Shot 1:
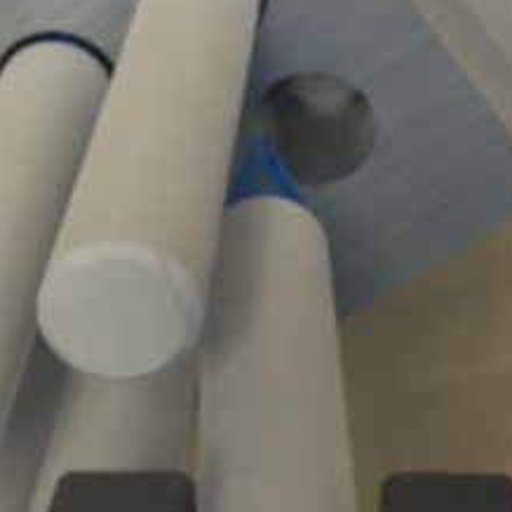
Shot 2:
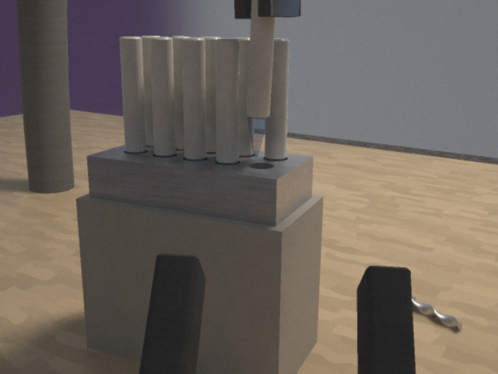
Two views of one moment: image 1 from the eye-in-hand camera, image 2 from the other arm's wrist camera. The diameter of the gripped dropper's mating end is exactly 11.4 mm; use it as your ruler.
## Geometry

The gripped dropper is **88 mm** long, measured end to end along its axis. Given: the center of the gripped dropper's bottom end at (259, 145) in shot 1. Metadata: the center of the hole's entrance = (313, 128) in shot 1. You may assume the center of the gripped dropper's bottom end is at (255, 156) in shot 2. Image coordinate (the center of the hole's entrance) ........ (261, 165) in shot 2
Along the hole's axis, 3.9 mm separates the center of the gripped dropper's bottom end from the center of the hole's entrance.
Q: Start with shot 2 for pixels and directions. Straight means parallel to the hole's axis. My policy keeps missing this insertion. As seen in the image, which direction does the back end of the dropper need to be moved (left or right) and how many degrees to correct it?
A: Left, 2.3 degrees
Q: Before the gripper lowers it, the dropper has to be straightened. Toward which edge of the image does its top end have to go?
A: Left
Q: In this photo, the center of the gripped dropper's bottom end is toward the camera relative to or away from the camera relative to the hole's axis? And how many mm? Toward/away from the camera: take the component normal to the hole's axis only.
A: 4.8 mm away
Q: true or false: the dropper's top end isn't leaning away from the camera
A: true
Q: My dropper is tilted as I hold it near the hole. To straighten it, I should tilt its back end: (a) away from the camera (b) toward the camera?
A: a
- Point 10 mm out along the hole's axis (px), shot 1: (309, 170)
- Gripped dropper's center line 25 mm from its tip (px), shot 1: (265, 262)
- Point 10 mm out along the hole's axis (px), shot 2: (261, 147)
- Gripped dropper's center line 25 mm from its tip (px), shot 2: (258, 111)
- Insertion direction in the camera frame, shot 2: [-0.01, 0.96, 0.27]
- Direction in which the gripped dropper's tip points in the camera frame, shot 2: [-0.05, 0.94, 0.35]
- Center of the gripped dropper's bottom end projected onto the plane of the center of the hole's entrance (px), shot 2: (255, 163)
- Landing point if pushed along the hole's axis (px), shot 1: (262, 129)
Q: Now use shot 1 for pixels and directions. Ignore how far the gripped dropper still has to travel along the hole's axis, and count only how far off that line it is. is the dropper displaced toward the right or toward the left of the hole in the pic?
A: toward the left
